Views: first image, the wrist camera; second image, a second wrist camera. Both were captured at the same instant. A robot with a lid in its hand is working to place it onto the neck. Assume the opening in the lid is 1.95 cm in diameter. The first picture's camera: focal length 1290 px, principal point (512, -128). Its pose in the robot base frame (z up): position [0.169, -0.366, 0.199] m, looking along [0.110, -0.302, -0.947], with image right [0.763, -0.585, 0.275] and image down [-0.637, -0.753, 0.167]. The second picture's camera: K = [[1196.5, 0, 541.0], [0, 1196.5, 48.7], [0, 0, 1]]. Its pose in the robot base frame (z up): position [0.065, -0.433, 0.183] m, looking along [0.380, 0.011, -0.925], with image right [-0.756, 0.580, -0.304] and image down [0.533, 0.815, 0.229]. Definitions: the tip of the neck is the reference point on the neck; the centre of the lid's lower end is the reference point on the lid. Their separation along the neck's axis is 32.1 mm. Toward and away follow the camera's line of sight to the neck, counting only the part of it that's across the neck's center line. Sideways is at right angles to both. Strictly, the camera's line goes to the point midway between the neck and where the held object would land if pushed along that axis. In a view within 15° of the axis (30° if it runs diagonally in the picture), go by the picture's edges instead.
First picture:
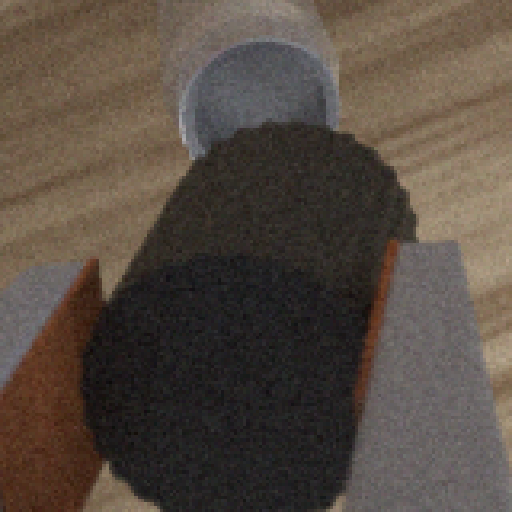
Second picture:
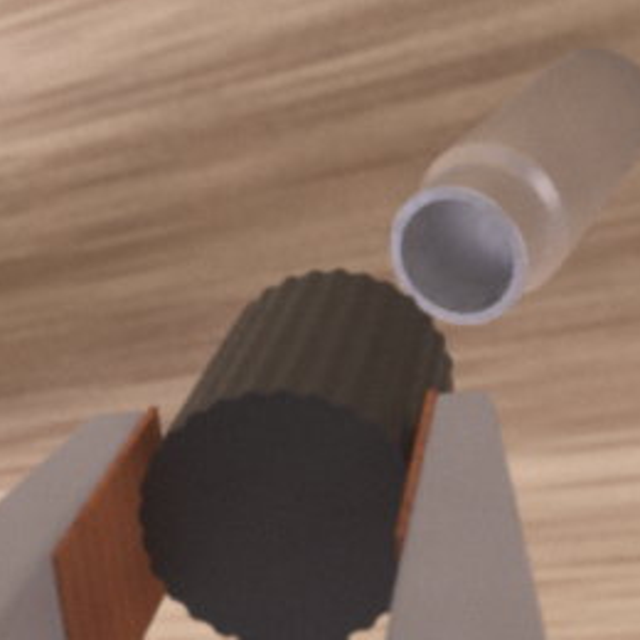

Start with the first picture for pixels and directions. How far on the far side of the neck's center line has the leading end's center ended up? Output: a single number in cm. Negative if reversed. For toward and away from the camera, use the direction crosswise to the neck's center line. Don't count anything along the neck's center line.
0.03

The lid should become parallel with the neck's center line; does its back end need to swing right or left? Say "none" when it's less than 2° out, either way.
right

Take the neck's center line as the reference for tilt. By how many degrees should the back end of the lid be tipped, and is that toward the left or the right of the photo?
17°, toward the right.
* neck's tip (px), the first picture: (261, 115)
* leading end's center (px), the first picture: (293, 237)
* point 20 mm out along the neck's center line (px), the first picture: (279, 182)
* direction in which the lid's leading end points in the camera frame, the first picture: [0.02, -0.21, 0.98]
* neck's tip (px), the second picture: (456, 257)
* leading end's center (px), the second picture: (337, 378)
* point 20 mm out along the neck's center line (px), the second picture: (388, 328)
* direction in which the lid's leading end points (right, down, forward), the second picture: [0.02, -0.21, 0.98]
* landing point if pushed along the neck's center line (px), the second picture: (455, 254)
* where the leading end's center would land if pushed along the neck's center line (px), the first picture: (262, 118)

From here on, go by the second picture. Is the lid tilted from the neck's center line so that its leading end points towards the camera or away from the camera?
away

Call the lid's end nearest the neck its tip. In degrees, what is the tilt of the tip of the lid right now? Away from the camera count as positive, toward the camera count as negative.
+13°
